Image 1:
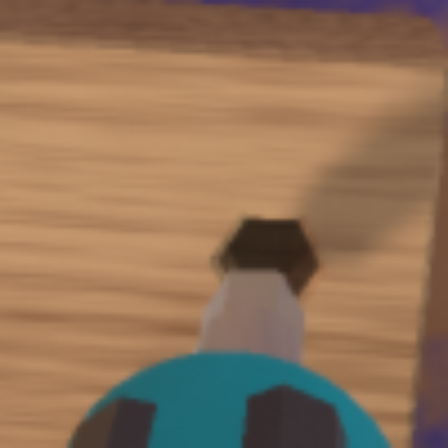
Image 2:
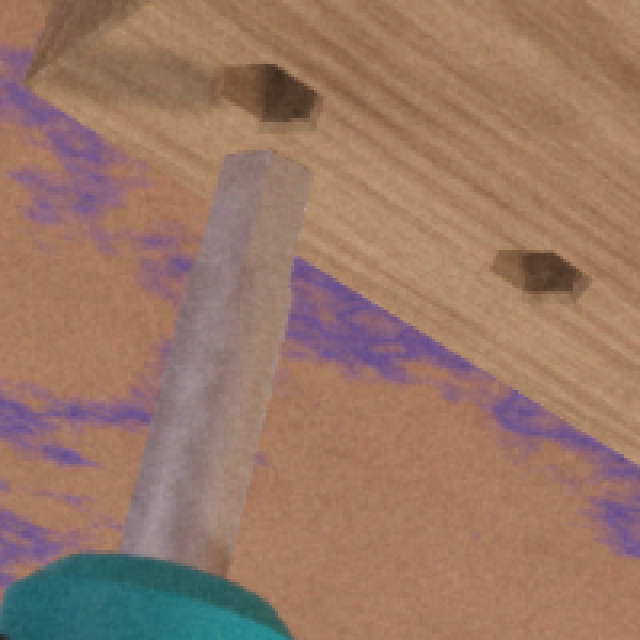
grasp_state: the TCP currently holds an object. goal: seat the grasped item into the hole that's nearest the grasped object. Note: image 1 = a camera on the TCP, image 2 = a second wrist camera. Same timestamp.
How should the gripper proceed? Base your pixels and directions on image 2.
Tilt the object's back end 3 degrees left, pivoting on its tip. Roll it 2 degrees clockwise, as seen from its back end. Move the object 2.0 mm left and 1.2 mm farther from the camera. Then push it straight in.
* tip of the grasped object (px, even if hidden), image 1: (254, 310)
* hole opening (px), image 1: (269, 264)
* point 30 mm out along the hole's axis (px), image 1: (276, 389)
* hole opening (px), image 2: (265, 100)
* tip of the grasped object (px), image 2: (268, 173)
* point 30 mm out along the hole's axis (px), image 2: (156, 439)
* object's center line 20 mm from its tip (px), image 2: (211, 406)
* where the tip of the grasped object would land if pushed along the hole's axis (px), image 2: (291, 99)
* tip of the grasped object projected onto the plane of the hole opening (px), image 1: (253, 285)
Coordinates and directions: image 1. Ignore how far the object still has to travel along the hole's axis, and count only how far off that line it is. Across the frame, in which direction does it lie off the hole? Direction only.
left
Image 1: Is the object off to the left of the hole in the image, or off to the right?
It's off to the left.
